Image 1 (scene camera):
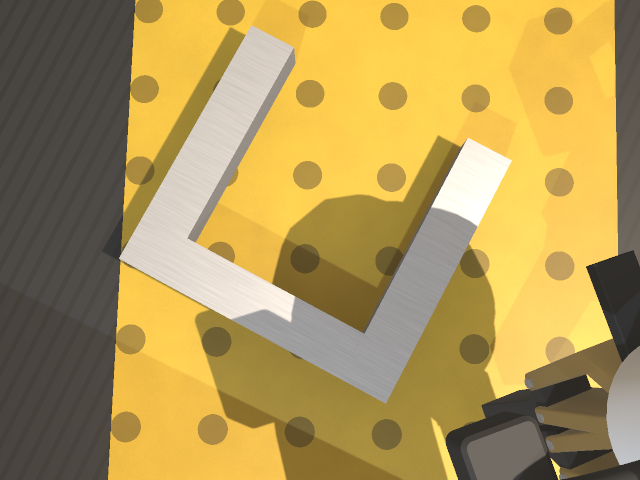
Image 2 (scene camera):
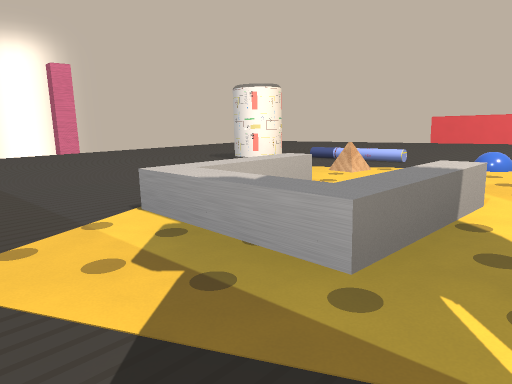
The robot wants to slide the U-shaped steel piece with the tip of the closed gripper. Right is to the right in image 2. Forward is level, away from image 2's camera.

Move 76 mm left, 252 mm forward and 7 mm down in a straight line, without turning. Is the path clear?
No.
